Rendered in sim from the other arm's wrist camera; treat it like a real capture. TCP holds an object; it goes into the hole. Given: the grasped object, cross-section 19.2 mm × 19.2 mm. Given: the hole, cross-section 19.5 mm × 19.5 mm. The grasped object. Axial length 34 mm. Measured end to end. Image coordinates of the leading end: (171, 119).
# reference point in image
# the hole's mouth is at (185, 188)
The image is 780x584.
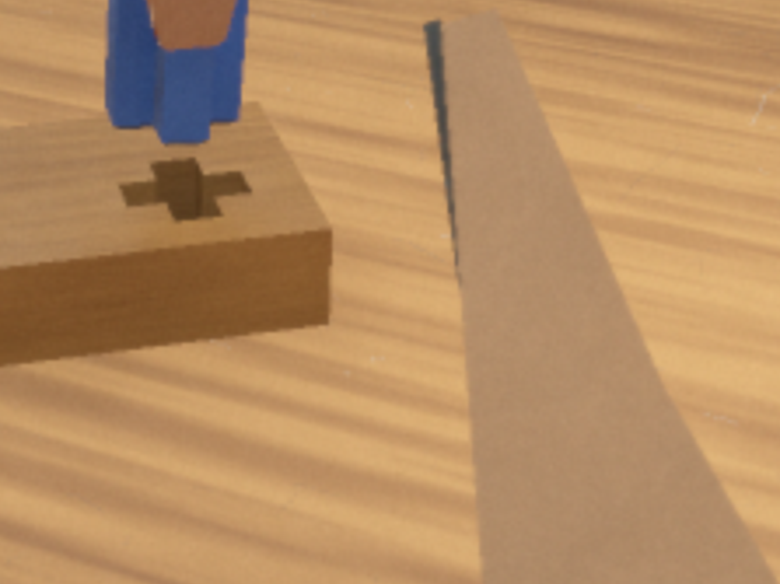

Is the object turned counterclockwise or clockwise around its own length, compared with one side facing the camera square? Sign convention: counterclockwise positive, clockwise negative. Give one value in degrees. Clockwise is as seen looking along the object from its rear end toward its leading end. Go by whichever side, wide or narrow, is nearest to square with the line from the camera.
+13
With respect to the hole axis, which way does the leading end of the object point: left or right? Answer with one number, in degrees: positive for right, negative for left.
-4
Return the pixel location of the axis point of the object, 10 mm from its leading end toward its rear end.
(174, 58)
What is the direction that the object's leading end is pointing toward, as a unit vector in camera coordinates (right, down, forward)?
[-0.05, 0.88, 0.48]
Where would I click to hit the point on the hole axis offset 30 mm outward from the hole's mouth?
(183, 6)
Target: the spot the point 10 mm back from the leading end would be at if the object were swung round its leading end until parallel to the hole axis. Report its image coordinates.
(170, 58)
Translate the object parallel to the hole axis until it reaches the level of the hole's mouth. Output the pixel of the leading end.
(172, 188)
